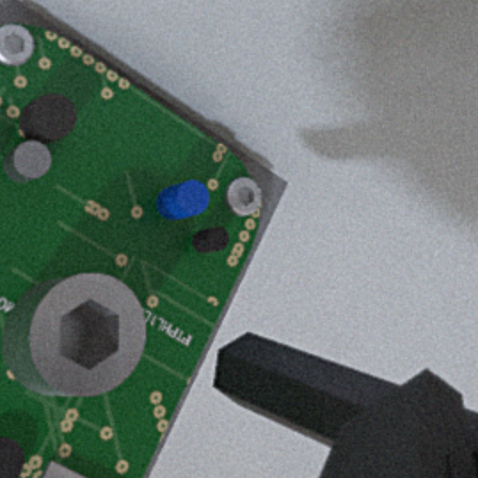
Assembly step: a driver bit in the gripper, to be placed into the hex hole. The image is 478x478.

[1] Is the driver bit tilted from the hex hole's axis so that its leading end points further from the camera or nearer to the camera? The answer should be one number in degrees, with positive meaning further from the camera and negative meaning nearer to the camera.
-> -2
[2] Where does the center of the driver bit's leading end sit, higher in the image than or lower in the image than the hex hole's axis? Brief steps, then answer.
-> Leading end at (240, 367), hex hole at (89, 334)
Gap along the axis ≈ 21.3 mm
Pushed straight in, it lands at (160, 368)
Its miss has a component of 37.5 px toward the bottom of the picture
Scale that way ≈ 8.35 px/mm
Offset = 37.5 / 8.35 = 4.5 mm
Answer: lower
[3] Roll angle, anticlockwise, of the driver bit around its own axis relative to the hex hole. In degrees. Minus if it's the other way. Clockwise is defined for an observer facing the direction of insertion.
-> -4
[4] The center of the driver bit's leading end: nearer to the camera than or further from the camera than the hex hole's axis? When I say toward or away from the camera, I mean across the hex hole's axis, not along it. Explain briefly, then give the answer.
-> Leading end at (240, 367), hex hole at (89, 334)
Gap along the axis ≈ 21.3 mm
Pushed straight in, it lands at (160, 368)
Its miss has a component of 71.4 px further from the camera
Scale that way ≈ 7.69 px/mm
Offset = 71.4 / 7.69 = 9.3 mm
Answer: further
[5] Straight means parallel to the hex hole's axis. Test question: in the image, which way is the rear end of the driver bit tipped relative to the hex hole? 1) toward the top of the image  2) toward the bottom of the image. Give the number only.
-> 2
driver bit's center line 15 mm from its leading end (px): (314, 397)
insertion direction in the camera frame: [-0.60, 0.24, 0.76]
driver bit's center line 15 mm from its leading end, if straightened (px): (311, 366)
